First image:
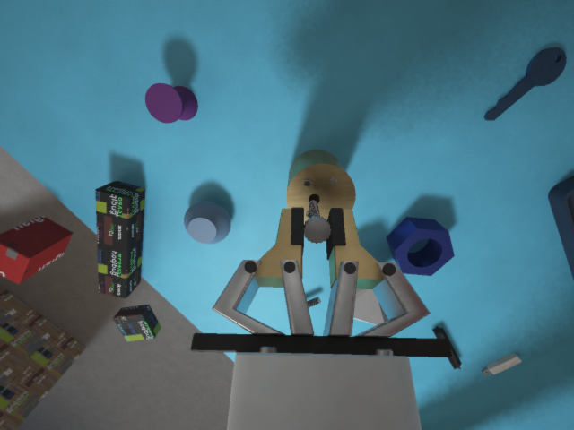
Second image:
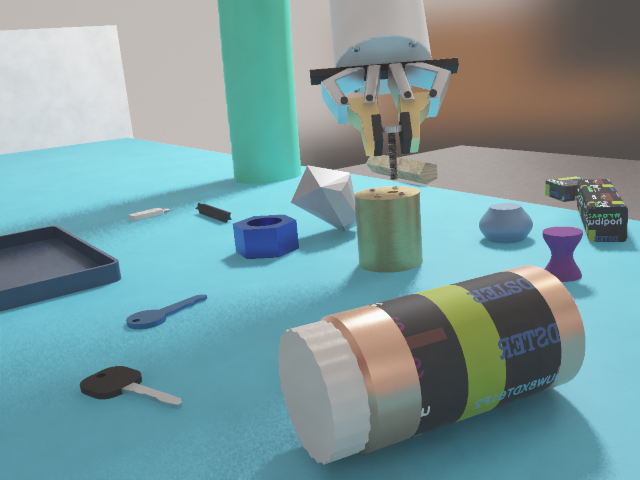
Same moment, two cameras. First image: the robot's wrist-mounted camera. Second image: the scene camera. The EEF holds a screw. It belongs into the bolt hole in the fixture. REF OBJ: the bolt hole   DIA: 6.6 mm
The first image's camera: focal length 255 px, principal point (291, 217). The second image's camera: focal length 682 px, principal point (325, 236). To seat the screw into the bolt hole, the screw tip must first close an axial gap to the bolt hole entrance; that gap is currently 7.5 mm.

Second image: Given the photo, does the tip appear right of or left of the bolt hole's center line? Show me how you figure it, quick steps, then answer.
Tip at (394, 179), bolt hole at (392, 191)
Gap along the axis ≈ 7.5 mm
Pushed straight in, it lands at (394, 191)
Its miss has a component of 1.8 px right
Scale that way ≈ 1.67 px/mm
Offset = 1.8 / 1.67 = 1.1 mm
=> Right

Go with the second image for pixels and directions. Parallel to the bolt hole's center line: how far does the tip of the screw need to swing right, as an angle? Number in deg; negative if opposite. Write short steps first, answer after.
Tip at (394, 179)
30 mm back along its center line: (391, 129)
If it were straight, that would be at (391, 129)
The difference has a component of 0.2 px right
At about 1.71 px/mm, that's 0.2 / 1.71 = 0.1 mm
Its back end leans asin(0.1 / 30) = 0° that way
=> 0
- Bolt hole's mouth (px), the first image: (314, 199)
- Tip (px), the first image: (313, 204)
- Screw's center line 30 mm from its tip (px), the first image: (317, 229)
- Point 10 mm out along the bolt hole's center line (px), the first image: (315, 206)
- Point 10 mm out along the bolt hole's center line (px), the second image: (392, 175)
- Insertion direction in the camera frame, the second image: [0.08, 0.96, 0.26]
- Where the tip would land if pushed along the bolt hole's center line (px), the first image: (312, 199)
